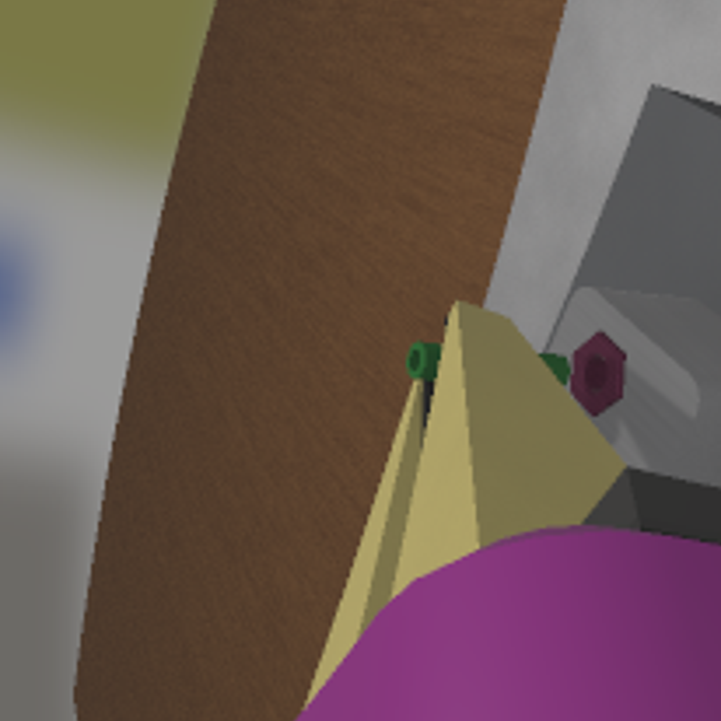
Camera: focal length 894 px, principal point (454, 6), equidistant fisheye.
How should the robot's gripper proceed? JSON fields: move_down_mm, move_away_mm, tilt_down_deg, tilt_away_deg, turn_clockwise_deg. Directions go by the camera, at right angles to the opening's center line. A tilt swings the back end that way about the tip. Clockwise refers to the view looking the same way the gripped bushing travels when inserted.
{"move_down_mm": 0.0, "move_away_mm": 0.0, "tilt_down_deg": 0, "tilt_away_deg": 0, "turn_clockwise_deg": 0}
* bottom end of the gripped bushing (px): (559, 372)
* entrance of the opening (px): (593, 373)
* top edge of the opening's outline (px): (594, 355)
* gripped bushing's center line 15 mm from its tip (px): (486, 366)
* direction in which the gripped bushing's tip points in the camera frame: [0.86, 0.27, 0.44]
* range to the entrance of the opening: 16.5 cm
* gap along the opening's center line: 7.7 mm
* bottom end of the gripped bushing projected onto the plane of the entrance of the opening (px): (593, 373)
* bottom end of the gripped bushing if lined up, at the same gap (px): (559, 371)
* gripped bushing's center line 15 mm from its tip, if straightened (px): (486, 366)
